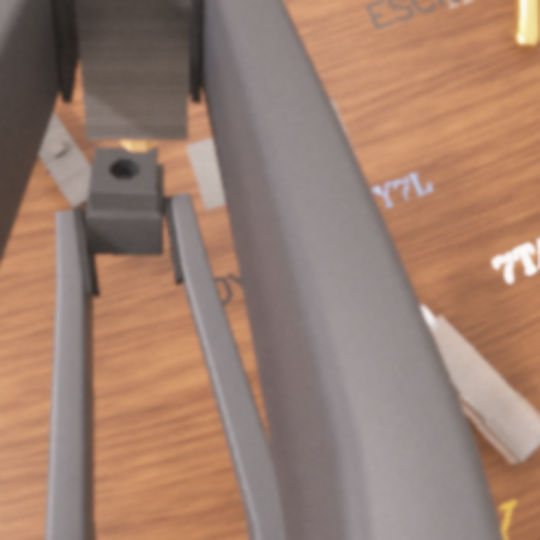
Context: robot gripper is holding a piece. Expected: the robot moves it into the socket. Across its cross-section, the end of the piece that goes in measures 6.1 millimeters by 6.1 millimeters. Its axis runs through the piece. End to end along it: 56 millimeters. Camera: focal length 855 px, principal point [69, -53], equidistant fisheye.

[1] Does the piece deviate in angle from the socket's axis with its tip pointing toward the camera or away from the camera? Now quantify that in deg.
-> 0 deg

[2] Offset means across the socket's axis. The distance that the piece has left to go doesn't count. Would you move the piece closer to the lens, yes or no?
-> No

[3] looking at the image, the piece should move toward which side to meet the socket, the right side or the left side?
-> the left side

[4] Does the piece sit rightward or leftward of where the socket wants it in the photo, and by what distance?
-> Rightward, 3.2 mm
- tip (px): [139, 139]
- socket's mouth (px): [124, 168]
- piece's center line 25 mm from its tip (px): [135, 20]
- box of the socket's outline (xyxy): [110, 158, 139, 178]
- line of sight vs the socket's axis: 45 deg
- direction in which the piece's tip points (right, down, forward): [0.07, 0.86, 0.51]
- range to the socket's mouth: 21.2 cm
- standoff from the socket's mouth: 50.2 mm
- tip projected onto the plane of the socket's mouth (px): [144, 309]
